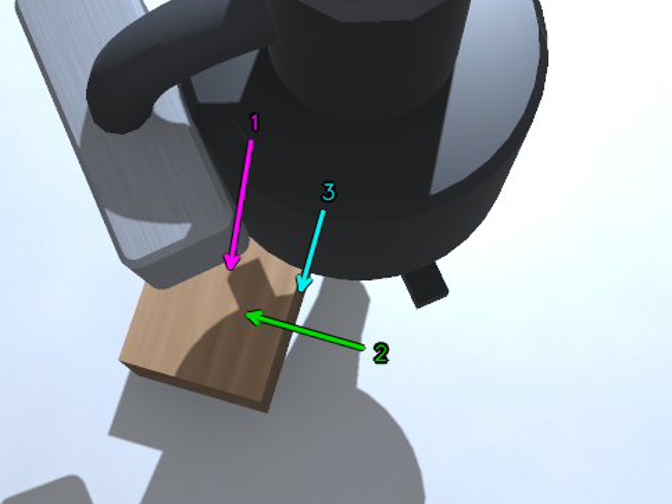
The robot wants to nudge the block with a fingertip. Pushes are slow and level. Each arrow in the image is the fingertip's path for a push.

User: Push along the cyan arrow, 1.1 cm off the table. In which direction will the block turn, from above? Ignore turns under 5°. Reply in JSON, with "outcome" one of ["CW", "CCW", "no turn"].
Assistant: {"outcome": "CW"}
